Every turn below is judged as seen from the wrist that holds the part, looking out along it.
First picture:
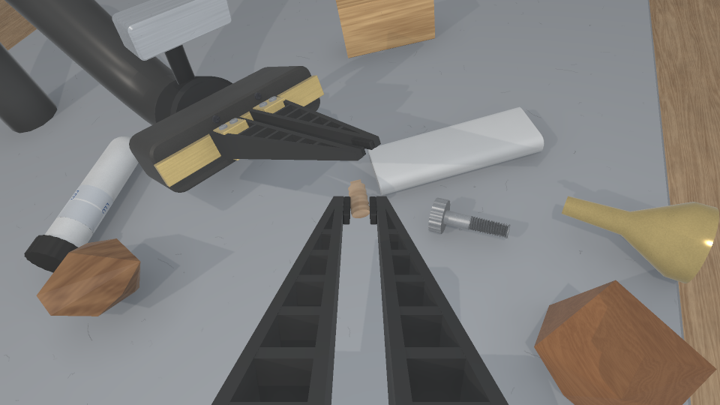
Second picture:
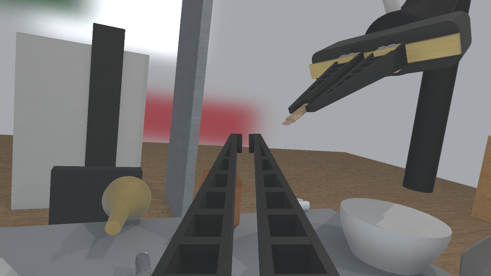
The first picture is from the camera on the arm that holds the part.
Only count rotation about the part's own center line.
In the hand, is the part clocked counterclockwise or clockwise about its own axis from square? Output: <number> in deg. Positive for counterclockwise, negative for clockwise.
13
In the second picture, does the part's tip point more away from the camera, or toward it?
toward
